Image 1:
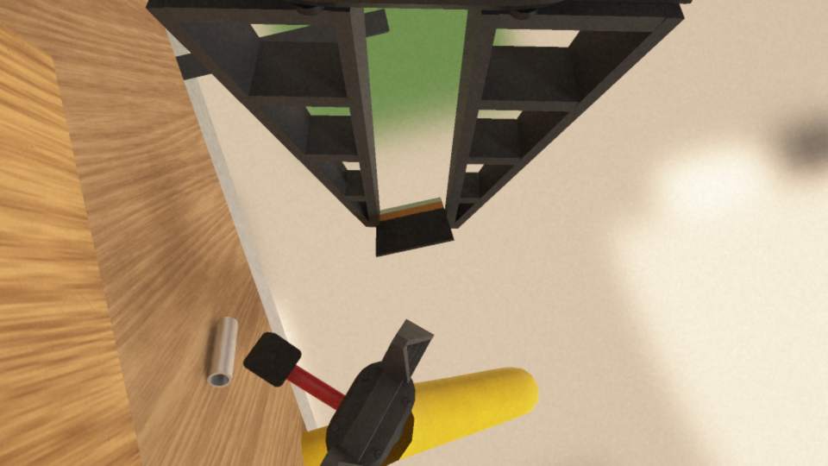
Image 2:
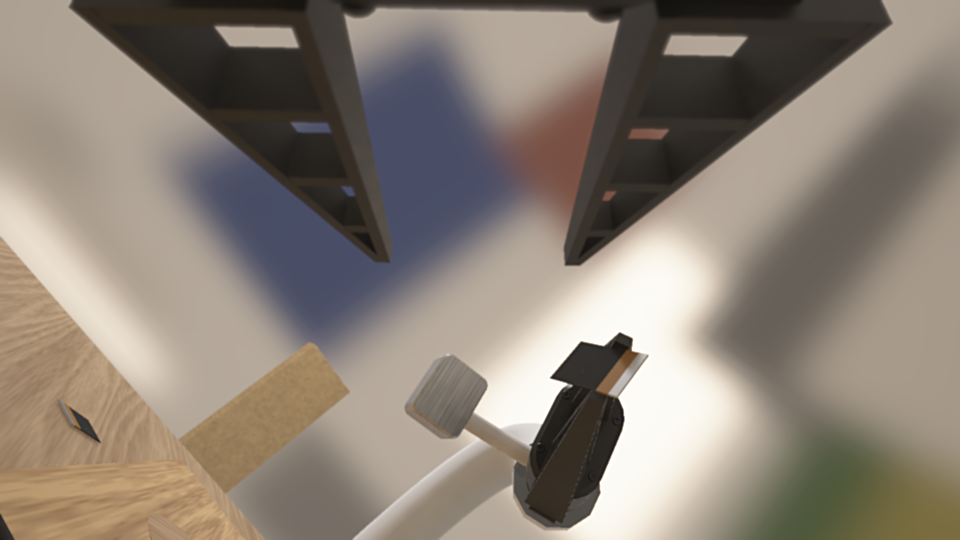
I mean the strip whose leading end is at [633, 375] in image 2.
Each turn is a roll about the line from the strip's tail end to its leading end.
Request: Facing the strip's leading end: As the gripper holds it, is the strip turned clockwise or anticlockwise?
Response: clockwise
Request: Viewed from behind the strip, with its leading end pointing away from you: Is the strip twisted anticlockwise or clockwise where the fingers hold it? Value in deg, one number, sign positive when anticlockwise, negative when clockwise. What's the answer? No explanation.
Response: +13
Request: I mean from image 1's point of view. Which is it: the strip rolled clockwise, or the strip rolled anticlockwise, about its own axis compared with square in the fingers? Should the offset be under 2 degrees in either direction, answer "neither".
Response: anticlockwise
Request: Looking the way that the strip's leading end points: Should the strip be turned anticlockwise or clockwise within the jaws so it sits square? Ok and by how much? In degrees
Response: 13 degrees clockwise
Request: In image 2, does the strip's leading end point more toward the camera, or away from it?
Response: toward
